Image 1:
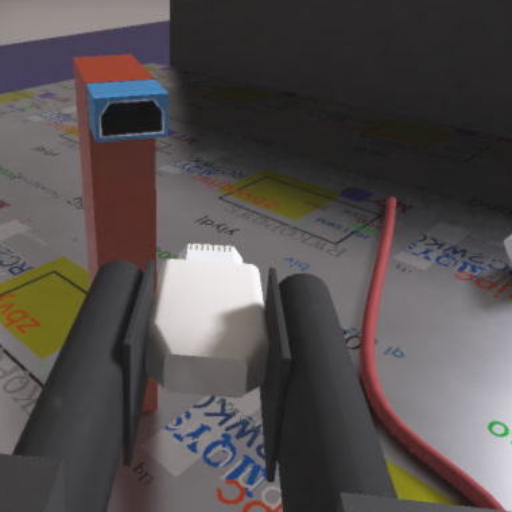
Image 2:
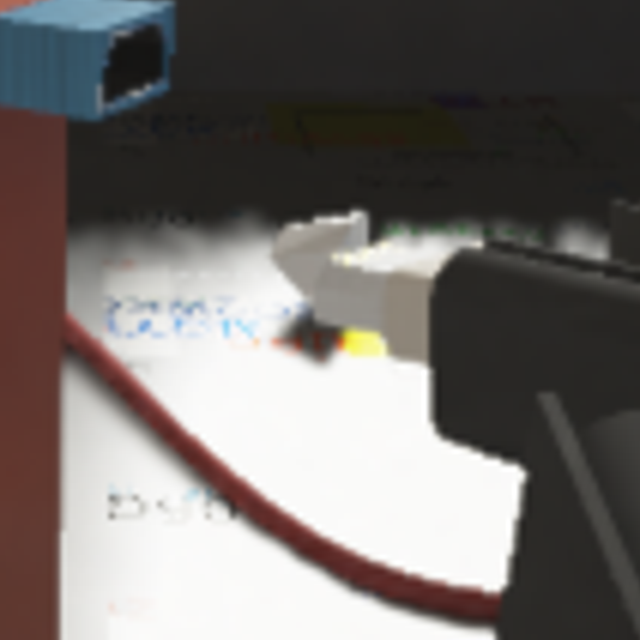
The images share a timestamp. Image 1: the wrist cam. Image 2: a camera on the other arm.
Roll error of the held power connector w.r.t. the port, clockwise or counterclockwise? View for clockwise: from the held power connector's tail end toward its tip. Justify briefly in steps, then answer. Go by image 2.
Across its tip, its midline runs from (354, 251) to (354, 308)
Matched to the port, that would run from (353, 251) to (355, 308)
So it's rolled about 2° clockwise
Final answer: Clockwise
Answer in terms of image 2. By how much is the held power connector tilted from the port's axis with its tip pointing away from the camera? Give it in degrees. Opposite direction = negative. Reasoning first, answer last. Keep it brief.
If it were straight, the held power connector would be seen about 69° from end-on
It's seen about 50° from end-on
Its tail end leans 69 - 50 = 19° towards the camera, so its tip points away from the camera
Final answer: 19
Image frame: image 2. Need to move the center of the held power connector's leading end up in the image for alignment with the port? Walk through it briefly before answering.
Tip at (354, 280), port at (134, 61)
Gap along the axis ≈ 26.8 mm
Pushed straight in, it lands at (178, 243)
Its miss has a component of 171.8 px down in the image
Scale that way ≈ 7.27 px/mm
Offset = 171.8 / 7.27 = 23.6 mm
Final answer: Yes
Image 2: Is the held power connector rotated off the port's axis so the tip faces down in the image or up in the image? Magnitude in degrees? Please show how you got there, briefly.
Tip at (354, 280)
10 mm back along its center line: (413, 293)
If it were straight, that would be at (426, 294)
The difference has a component of 0.4 px up in the image
At about 7.61 px/mm, that's 0.4 / 7.61 = 0.1 mm
Its tail end leans asin(0.1 / 10) = 1° that way, so its tip points down in the image
Final answer: Down, 1°
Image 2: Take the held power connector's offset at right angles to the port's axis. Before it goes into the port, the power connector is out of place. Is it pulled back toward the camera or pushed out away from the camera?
Pushed out
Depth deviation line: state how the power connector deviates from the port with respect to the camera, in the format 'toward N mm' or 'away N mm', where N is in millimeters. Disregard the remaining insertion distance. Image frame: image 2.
away 22.7 mm
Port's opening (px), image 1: (132, 118)
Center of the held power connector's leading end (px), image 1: (209, 259)
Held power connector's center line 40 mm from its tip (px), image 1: (206, 347)
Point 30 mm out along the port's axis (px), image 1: (157, 157)
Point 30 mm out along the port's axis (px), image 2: (349, 92)
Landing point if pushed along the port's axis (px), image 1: (181, 213)
